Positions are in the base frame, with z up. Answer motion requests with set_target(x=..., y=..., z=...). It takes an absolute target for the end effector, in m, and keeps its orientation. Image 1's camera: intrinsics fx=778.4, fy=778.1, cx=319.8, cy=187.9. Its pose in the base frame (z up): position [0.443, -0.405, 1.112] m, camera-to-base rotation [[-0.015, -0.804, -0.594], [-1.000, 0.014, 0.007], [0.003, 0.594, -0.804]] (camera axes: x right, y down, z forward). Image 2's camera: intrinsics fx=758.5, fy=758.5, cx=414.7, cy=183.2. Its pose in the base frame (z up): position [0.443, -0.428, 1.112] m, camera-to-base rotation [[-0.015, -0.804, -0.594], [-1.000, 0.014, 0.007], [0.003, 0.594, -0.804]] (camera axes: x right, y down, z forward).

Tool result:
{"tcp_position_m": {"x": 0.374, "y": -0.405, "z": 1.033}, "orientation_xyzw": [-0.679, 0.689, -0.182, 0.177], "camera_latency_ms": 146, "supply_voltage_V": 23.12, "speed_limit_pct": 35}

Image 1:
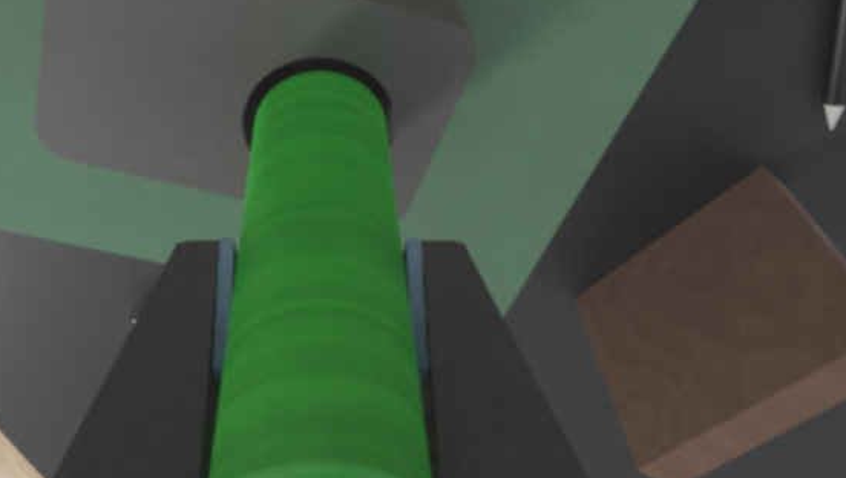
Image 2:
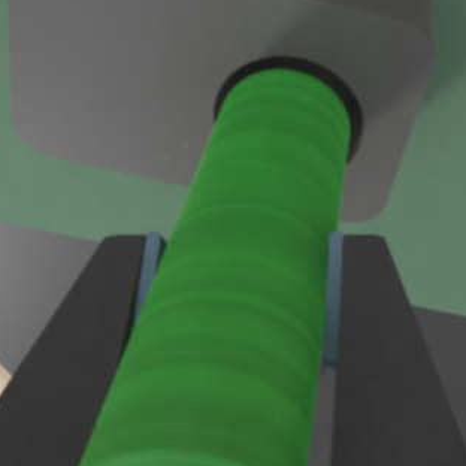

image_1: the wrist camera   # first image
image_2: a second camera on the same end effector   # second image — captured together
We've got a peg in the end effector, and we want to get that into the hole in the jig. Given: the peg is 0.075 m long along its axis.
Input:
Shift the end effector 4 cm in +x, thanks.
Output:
set_target(x=0.414, y=-0.405, z=1.033)
